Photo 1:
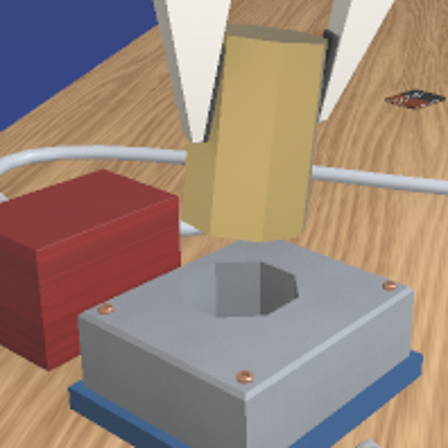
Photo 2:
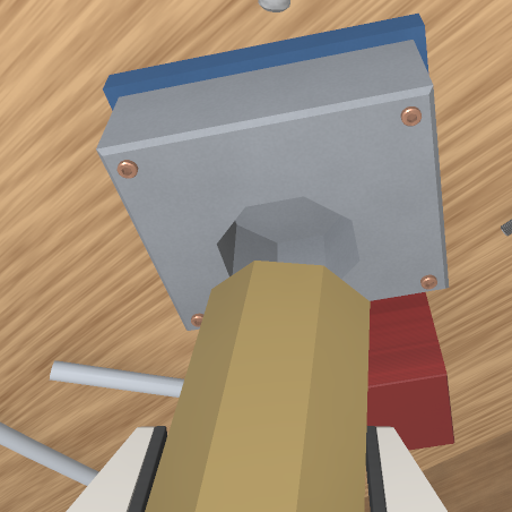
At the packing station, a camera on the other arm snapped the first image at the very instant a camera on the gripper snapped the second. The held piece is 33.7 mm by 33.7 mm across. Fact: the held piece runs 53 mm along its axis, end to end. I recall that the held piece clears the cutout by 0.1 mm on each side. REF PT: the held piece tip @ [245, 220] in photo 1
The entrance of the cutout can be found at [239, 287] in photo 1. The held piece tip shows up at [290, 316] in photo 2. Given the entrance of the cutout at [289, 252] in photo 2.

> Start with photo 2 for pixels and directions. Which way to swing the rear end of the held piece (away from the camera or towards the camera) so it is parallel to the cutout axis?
towards

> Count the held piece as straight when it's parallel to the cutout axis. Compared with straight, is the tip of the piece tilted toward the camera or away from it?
The tip is tilted 2° toward the camera.

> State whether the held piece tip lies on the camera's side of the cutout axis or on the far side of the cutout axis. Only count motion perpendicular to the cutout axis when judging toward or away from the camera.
camera's side

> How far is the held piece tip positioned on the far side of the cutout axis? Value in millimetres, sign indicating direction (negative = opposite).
-3.0

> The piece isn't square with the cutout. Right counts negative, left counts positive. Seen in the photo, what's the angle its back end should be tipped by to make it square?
-8°

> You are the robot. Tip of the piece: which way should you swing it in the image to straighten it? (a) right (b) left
b
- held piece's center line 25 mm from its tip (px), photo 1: [253, 135]
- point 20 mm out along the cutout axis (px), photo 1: [239, 226]
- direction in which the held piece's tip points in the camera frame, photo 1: [-0.13, 0.96, 0.26]
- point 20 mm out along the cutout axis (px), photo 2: [290, 315]
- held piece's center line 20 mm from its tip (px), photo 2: [277, 400]
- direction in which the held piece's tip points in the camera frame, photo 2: [0.10, -0.61, 0.78]
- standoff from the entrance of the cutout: 22.8 mm
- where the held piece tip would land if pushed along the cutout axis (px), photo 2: [289, 243]
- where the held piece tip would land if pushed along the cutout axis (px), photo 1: [245, 291]

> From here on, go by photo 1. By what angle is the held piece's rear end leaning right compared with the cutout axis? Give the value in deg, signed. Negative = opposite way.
6

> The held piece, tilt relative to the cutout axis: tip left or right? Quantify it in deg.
6° left
